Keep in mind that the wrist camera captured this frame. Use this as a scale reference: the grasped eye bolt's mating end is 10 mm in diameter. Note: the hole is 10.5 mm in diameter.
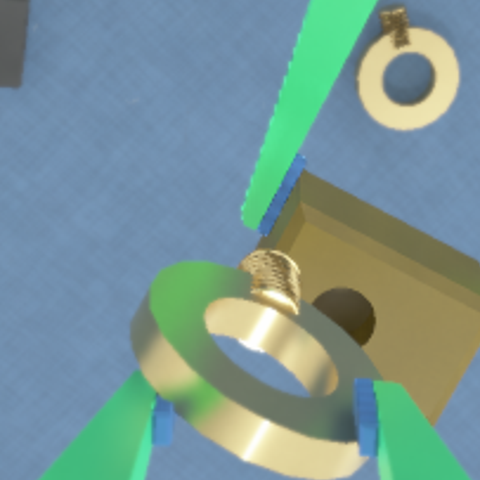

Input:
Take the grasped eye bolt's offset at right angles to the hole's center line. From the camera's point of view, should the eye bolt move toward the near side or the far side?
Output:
Toward the far side.
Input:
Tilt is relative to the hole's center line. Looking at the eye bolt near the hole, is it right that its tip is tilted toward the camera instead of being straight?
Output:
Yes
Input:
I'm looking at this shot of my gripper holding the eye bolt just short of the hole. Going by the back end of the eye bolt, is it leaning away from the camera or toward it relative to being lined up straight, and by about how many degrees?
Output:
Away from the camera, 9°
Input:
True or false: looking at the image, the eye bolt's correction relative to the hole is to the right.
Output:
True
